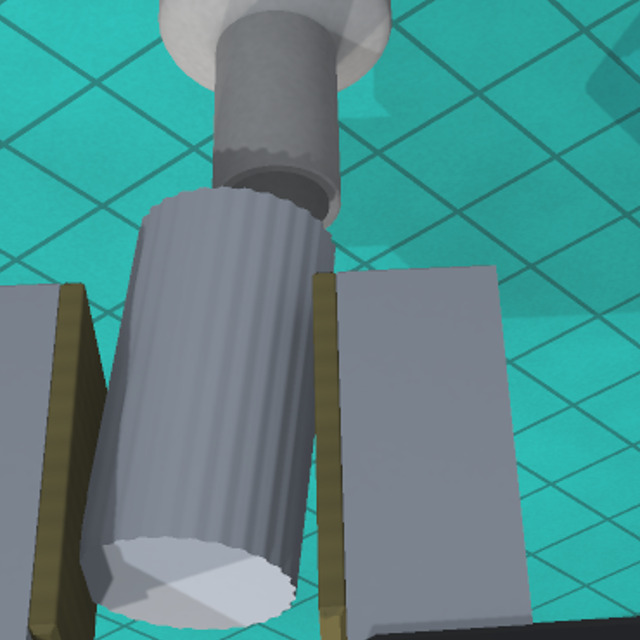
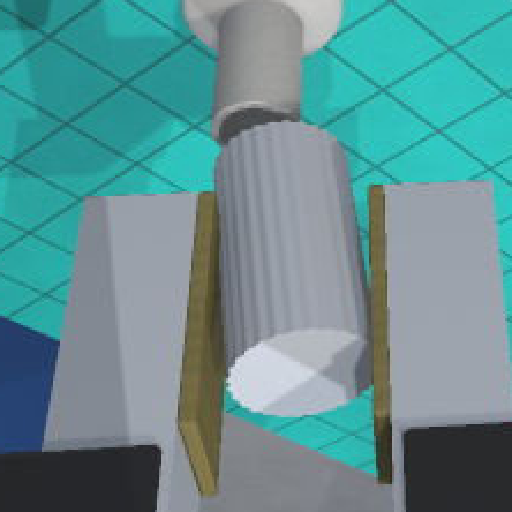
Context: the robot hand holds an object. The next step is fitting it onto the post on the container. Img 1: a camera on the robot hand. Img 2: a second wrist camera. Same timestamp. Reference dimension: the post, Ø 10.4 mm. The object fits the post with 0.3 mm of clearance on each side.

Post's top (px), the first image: [276, 205]
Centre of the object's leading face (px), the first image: [237, 244]
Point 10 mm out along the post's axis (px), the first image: [277, 304]
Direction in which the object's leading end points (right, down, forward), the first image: [0.03, -0.79, 0.61]
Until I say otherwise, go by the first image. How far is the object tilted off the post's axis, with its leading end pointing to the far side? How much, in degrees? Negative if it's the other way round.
-4.6
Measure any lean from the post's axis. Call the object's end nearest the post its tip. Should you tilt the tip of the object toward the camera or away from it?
away
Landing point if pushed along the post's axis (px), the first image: [238, 198]
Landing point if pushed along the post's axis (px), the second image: [282, 136]
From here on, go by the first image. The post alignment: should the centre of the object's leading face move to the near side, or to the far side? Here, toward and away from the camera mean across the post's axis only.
Far side
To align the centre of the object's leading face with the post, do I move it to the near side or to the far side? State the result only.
Far side
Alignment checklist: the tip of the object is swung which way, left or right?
right
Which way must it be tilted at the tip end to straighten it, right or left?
left
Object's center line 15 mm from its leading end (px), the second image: [292, 268]
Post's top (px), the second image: [255, 132]
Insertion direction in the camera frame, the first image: [-0.10, -0.75, 0.65]
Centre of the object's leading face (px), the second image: [281, 167]
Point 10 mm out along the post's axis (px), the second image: [251, 199]
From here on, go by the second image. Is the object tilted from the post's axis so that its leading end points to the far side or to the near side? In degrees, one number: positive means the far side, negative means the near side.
5.0
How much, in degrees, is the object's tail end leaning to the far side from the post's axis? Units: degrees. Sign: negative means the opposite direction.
-5.0
